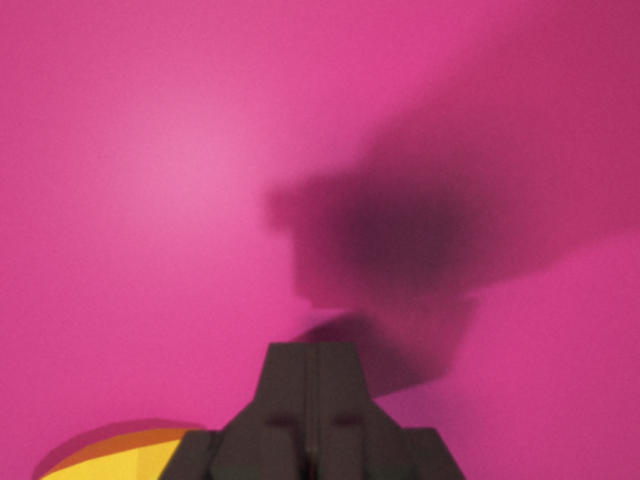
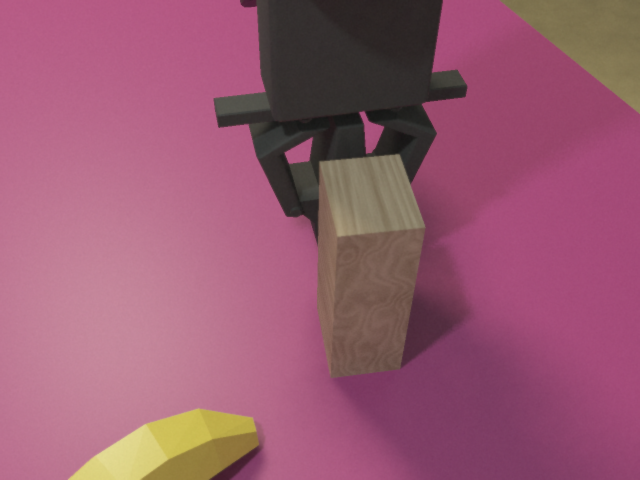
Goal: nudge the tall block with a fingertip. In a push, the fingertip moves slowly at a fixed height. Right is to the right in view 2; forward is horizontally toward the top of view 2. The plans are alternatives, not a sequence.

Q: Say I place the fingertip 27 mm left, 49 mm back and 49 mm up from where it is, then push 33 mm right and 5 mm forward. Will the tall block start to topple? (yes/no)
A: yes

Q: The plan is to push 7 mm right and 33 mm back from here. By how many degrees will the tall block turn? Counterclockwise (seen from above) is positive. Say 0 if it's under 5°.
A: 0

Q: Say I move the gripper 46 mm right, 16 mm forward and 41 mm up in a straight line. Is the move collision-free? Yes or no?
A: Yes

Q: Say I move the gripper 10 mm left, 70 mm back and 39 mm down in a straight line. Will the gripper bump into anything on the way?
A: Yes.
